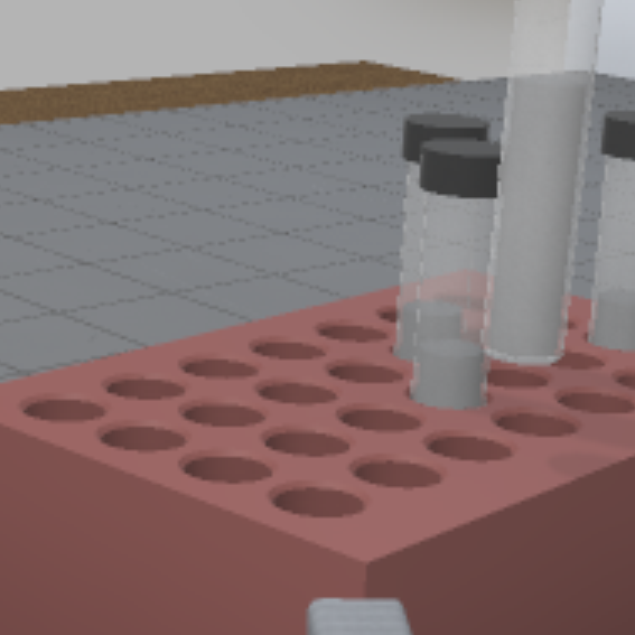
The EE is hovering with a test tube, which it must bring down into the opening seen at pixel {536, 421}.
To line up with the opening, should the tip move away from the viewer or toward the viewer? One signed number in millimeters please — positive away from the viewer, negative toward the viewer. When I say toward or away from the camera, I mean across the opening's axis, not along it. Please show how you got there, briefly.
Tip at (521, 355), opening at (536, 421)
Gap along the axis ≈ 16.0 mm
Pushed straight in, it lands at (513, 449)
Its miss has a component of 30.1 px toward the viewer
Scale that way ≈ 1.89 px/mm
Offset = 30.1 / 1.89 = 15.9 mm
=> 15.9
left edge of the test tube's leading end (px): (484, 351)
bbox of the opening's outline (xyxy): [495, 408, 577, 434]
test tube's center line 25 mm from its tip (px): (538, 201)
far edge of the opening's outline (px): (537, 409)
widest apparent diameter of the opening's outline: 82 px
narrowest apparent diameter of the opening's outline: 25 px
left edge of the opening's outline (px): (495, 417)
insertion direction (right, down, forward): [-0.05, 0.96, 0.28]
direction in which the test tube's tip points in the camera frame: [-0.07, 0.97, 0.24]
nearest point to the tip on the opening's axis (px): (544, 331)
